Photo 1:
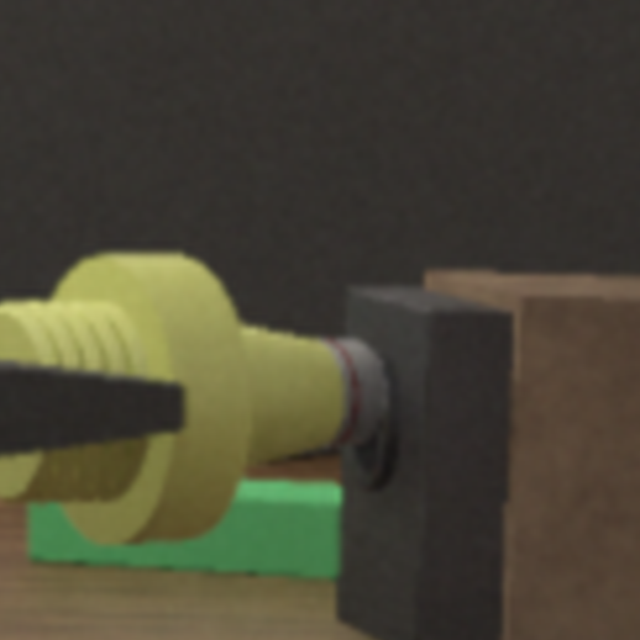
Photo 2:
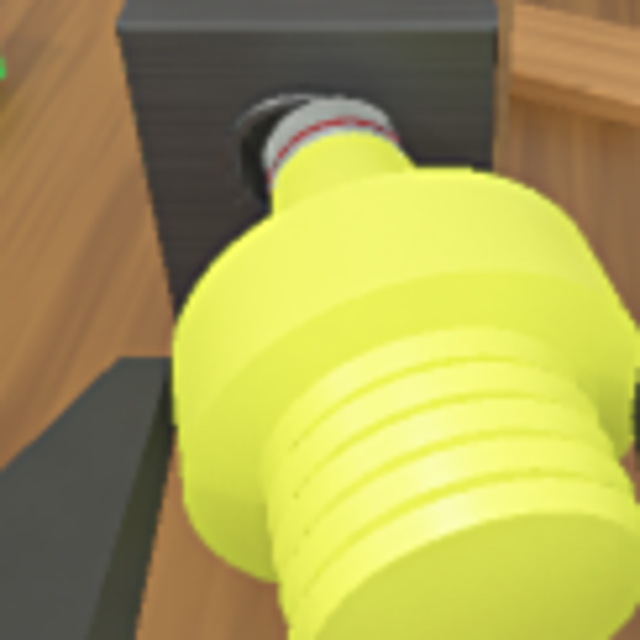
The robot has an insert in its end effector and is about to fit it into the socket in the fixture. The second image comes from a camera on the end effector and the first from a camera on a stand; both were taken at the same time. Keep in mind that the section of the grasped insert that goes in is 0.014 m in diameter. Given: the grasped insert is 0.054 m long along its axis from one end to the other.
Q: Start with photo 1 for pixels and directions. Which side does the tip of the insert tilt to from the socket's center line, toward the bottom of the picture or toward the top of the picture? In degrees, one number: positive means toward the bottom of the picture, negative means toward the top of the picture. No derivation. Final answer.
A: -3

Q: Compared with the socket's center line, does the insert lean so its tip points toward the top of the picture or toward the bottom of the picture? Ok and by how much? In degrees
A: Up, 3°

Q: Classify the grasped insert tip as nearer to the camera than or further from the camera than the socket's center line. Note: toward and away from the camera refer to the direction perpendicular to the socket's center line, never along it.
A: Nearer

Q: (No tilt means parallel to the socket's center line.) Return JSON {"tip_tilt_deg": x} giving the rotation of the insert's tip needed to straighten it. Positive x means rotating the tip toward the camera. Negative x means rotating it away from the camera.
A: {"tip_tilt_deg": 15}
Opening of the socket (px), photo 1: (365, 420)
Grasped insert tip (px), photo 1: (358, 392)
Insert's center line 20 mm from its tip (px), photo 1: (230, 397)
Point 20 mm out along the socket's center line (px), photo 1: (222, 417)
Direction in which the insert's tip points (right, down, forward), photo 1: [0.91, 0.00, 0.42]
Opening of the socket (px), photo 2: (308, 169)
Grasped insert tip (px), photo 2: (330, 150)
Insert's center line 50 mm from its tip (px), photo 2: (466, 567)
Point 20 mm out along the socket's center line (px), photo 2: (288, 298)
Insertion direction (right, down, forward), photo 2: [0.00, -0.60, 0.80]
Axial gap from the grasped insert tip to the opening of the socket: 1.9 mm
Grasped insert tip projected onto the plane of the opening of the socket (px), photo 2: (331, 139)
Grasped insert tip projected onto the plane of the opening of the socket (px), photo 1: (372, 393)

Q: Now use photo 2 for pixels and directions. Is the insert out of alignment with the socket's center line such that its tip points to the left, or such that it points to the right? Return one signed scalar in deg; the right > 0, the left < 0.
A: -16

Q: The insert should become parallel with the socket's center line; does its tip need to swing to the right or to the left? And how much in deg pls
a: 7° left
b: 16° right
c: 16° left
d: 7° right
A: b
